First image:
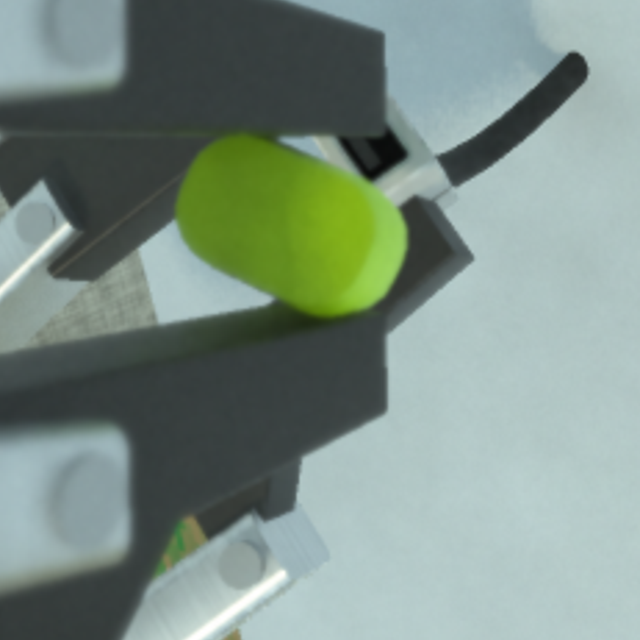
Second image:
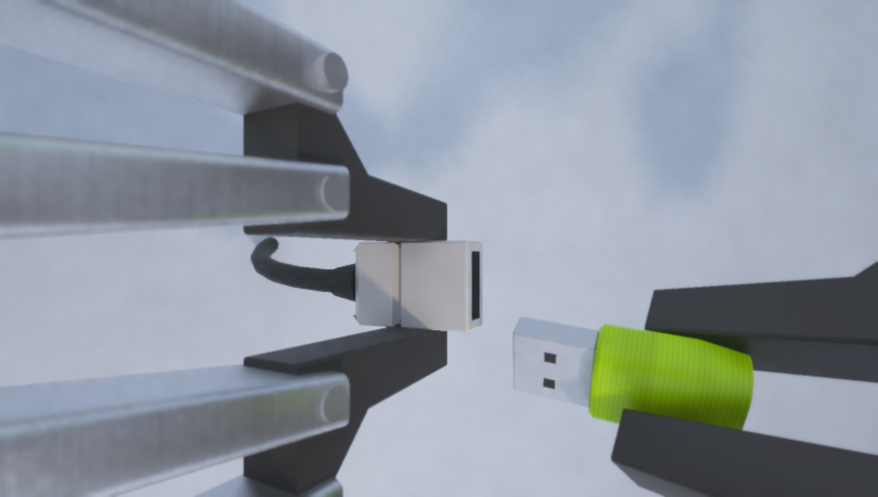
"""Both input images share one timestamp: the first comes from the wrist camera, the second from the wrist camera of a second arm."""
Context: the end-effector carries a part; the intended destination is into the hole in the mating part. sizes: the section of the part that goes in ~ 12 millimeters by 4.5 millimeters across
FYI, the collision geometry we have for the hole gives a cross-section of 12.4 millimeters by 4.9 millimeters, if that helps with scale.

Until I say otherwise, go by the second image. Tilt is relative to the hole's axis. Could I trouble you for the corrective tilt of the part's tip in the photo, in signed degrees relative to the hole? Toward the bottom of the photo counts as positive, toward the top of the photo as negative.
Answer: +7°
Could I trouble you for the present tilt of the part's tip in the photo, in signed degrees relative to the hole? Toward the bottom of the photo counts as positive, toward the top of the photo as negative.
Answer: -7°
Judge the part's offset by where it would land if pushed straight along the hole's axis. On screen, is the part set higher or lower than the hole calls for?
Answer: lower
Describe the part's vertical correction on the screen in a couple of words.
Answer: Move it up
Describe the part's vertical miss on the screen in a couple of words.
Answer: Too far down
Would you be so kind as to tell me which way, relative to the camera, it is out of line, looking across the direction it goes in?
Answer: Toward the camera
